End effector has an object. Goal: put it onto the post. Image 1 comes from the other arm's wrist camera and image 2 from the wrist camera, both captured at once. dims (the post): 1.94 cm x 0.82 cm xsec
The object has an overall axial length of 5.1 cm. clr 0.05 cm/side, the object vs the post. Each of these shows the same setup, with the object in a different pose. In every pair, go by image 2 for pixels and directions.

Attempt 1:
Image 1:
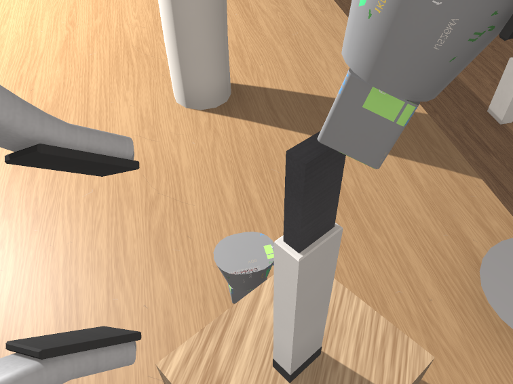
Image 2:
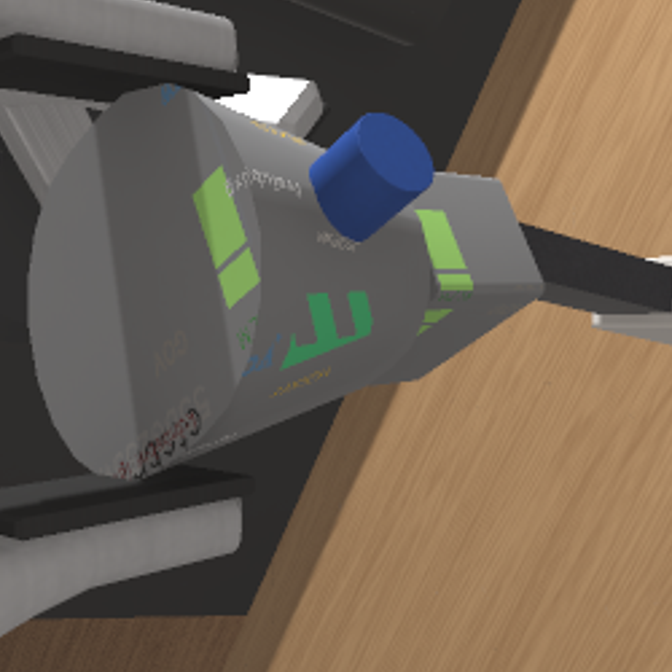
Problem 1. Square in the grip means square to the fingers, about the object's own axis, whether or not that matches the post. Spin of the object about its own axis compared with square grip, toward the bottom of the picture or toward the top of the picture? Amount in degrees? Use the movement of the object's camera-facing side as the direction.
up, 27 deg
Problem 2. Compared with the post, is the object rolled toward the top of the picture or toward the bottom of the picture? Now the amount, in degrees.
up, 27 deg
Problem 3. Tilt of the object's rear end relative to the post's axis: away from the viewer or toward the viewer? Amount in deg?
toward, 14 deg
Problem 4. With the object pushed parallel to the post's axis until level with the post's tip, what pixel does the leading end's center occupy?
(480, 288)

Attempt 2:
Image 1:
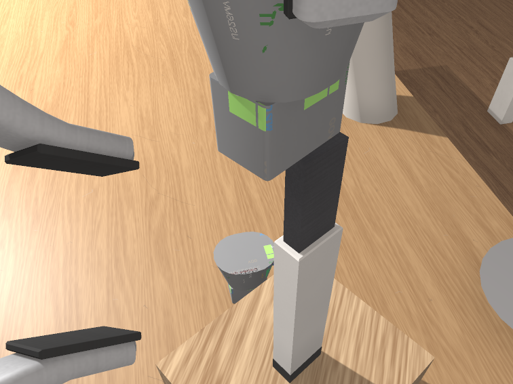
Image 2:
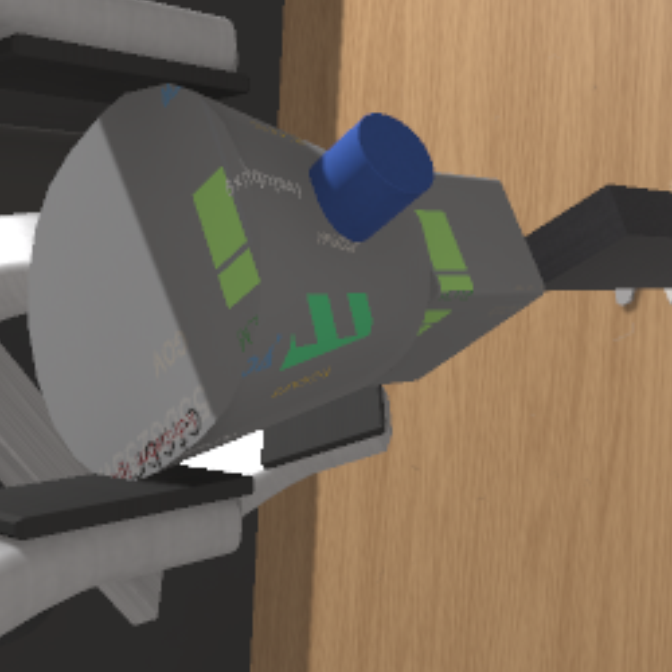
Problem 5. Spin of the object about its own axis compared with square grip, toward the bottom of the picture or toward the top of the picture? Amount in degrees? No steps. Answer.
up, 27 deg
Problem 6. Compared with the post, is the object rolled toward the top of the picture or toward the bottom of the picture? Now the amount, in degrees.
up, 4 deg
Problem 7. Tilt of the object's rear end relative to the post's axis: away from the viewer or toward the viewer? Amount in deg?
0 deg
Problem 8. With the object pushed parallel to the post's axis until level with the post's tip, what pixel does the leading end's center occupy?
(495, 282)

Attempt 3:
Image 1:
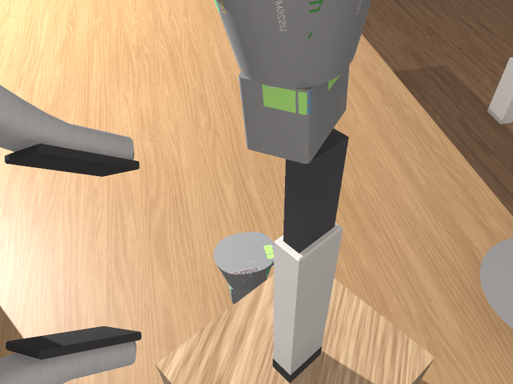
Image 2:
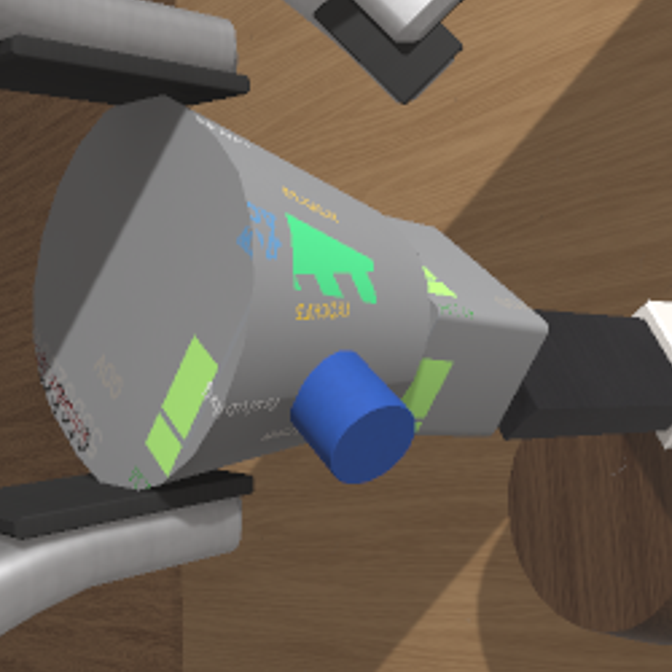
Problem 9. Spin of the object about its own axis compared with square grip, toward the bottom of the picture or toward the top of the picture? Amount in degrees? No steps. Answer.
down, 31 deg
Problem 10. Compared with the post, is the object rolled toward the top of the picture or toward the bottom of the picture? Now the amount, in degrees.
up, 21 deg
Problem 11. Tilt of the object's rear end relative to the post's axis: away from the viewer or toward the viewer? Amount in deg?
toward, 2 deg
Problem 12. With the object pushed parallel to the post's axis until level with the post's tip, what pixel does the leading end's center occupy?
(492, 329)

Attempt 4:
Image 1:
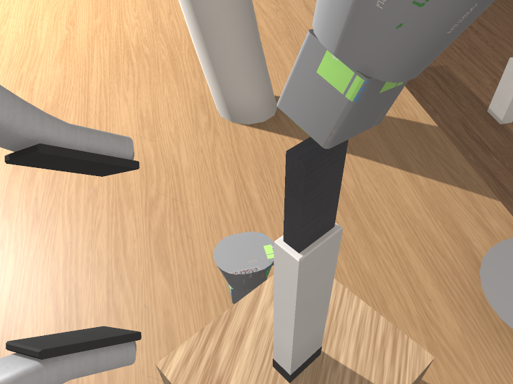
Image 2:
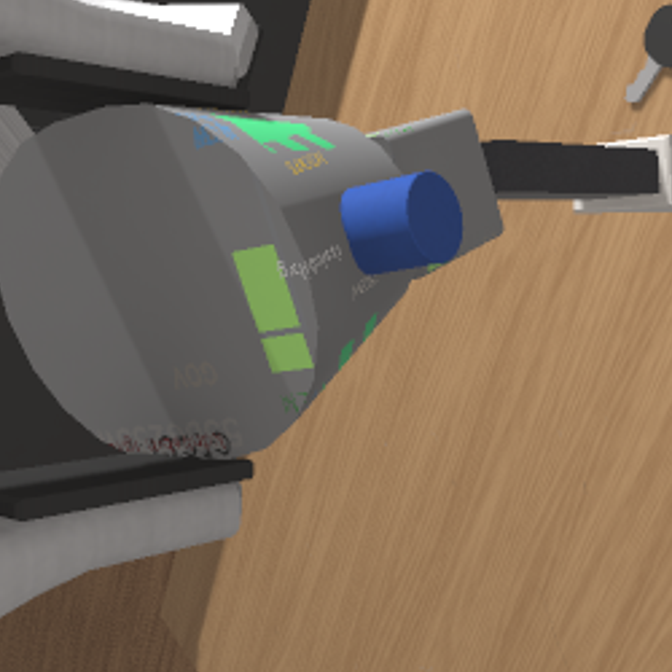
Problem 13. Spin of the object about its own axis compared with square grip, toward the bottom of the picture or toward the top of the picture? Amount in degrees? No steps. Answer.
up, 7 deg
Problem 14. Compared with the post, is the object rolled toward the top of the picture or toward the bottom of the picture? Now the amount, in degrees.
up, 4 deg
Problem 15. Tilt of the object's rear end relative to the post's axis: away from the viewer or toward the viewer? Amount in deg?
toward, 16 deg
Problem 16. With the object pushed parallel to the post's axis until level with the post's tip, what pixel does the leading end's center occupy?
(462, 189)

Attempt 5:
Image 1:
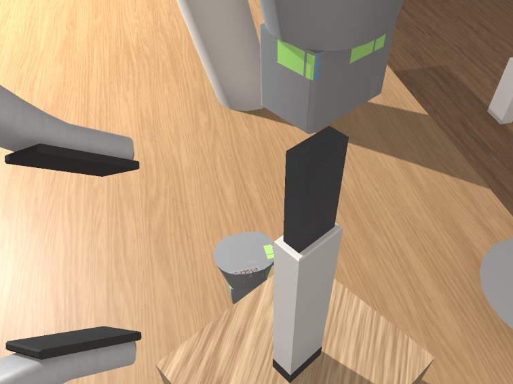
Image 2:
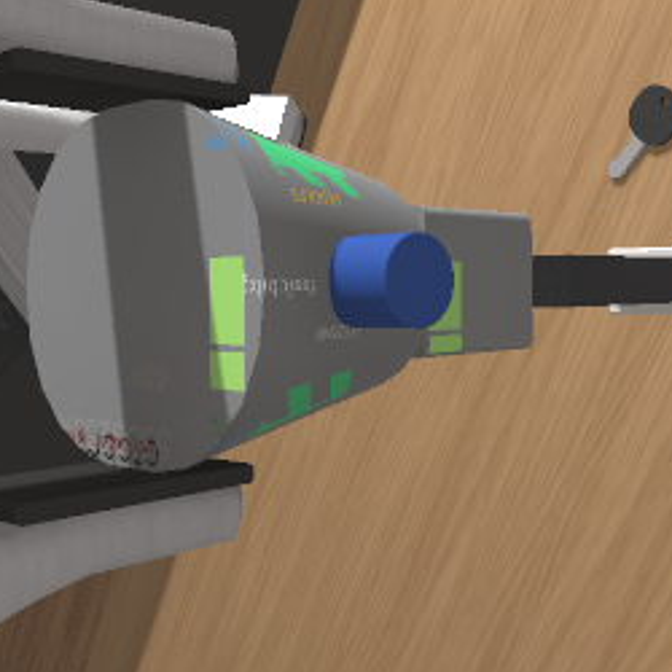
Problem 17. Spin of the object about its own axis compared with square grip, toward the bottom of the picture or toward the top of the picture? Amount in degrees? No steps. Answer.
0 deg
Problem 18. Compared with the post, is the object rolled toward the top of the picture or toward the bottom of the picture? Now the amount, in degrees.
0 deg
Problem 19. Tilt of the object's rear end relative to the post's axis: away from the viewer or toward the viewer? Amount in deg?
0 deg
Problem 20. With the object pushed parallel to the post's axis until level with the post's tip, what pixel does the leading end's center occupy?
(521, 282)
